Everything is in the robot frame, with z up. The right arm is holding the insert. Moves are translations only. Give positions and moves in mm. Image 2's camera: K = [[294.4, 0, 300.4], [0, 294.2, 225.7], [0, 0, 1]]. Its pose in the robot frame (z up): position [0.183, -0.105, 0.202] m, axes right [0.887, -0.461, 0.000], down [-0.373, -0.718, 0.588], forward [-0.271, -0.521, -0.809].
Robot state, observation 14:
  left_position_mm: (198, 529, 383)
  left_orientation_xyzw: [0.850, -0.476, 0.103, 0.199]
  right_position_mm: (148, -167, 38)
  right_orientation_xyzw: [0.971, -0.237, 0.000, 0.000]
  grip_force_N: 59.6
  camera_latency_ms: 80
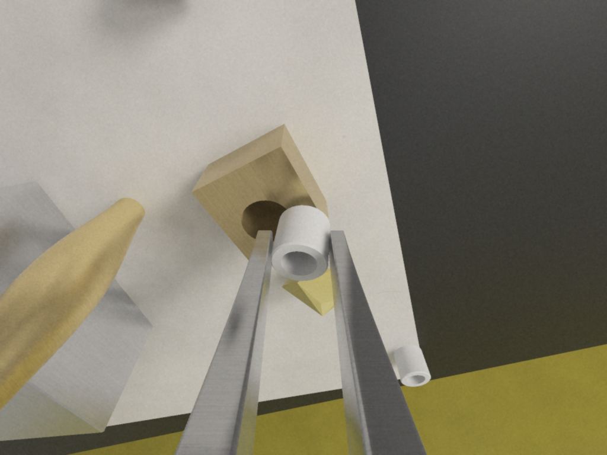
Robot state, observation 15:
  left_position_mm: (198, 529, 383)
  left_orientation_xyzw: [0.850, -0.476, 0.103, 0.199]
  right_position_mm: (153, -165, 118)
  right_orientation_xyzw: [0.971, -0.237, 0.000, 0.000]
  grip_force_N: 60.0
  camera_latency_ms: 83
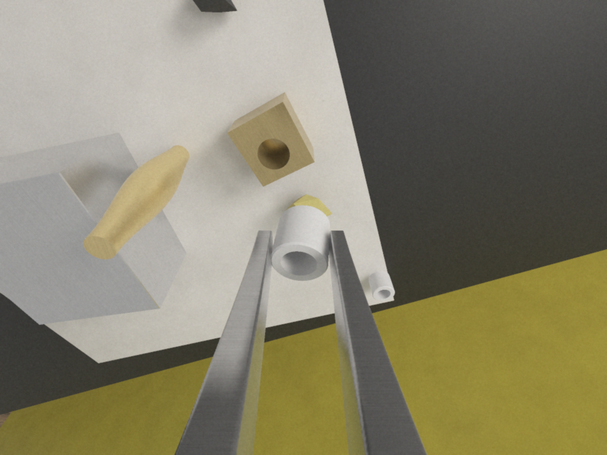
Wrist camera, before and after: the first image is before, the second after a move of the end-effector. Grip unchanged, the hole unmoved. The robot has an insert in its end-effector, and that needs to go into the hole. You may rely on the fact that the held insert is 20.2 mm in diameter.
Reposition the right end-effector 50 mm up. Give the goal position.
(153, -165, 168)

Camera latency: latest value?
83 ms
